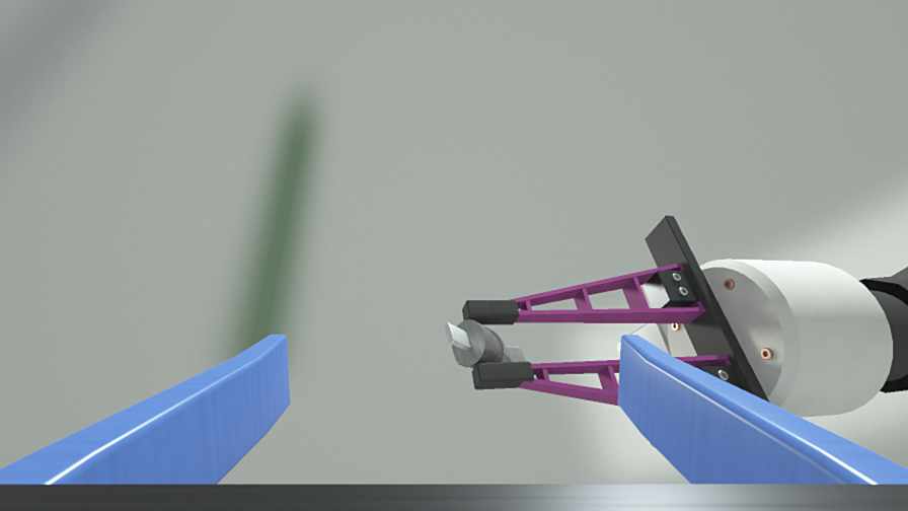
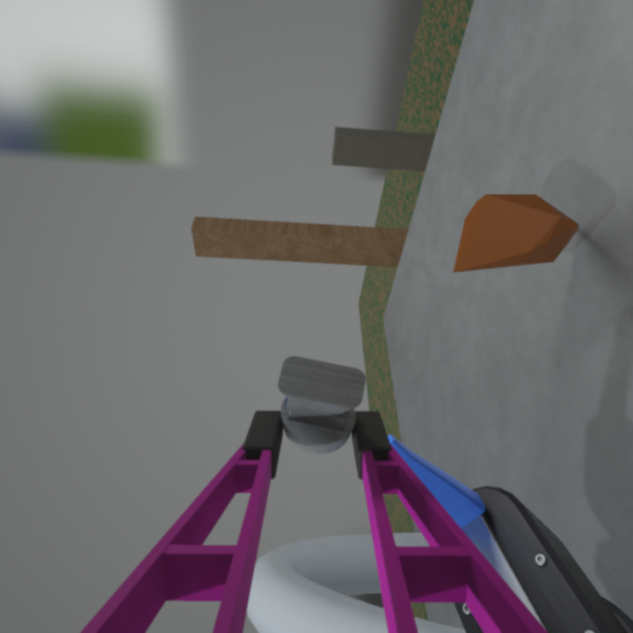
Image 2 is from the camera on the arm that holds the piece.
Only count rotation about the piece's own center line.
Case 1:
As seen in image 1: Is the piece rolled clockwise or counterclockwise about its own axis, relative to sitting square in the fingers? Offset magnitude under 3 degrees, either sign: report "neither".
counterclockwise
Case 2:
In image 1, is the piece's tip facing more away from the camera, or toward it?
toward
